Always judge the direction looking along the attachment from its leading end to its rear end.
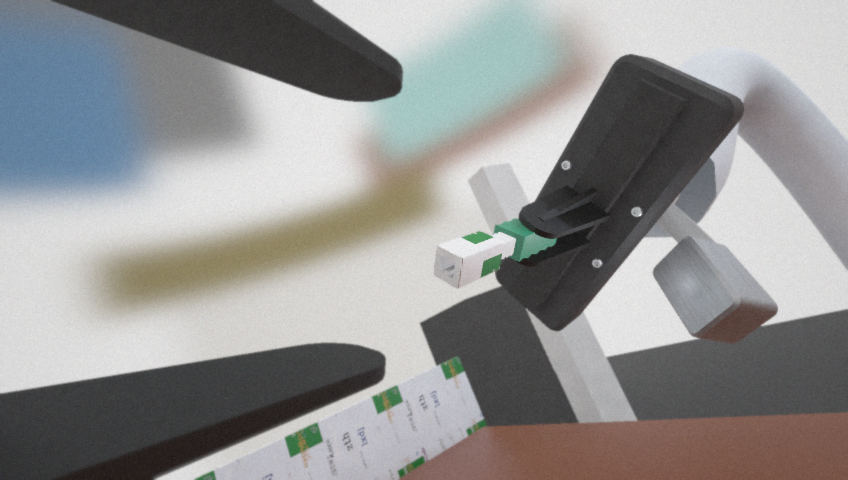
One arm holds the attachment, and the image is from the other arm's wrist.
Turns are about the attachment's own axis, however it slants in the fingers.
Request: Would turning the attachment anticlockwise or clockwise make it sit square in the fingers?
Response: Clockwise
